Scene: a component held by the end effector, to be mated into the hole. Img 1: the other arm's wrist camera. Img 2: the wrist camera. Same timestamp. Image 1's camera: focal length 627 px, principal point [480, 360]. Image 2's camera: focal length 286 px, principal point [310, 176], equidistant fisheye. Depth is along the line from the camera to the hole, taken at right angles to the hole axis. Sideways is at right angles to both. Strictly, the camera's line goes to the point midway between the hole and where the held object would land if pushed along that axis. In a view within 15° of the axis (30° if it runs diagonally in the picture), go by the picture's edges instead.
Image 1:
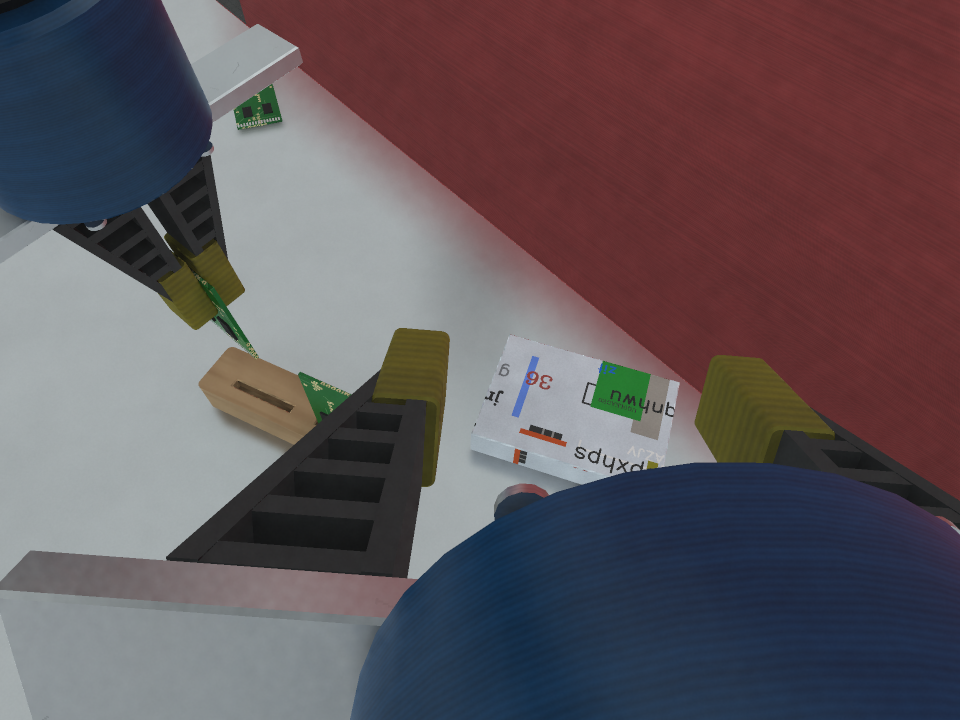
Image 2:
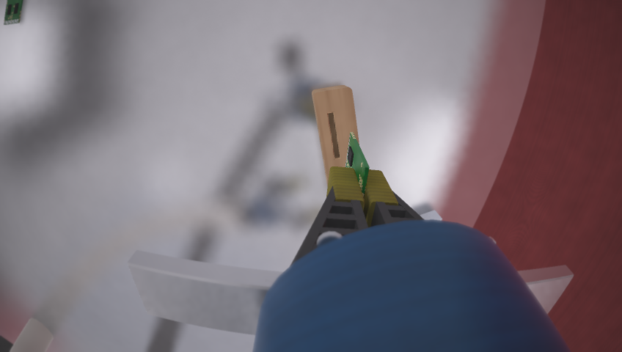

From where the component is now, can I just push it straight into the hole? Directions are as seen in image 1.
No. Tilt the component's tail end 3.7° right and 2.6° away from the camera, pivoting on its tip. Twist it 14.7° counterclockwise, as seen from its tail end. Then guide it straight in.
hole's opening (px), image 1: [262, 395]
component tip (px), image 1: [233, 337]
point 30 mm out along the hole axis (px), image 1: [244, 361]
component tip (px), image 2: [347, 159]
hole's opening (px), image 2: [334, 136]
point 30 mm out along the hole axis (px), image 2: [341, 149]
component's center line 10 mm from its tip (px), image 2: [349, 166]
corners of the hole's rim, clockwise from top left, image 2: [327, 113], [333, 112], [340, 157], [334, 158]
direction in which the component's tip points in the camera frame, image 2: [0.01, -0.41, 0.91]
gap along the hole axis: 0.0471 m
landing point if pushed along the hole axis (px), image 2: [335, 136]
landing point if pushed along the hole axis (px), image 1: [263, 394]
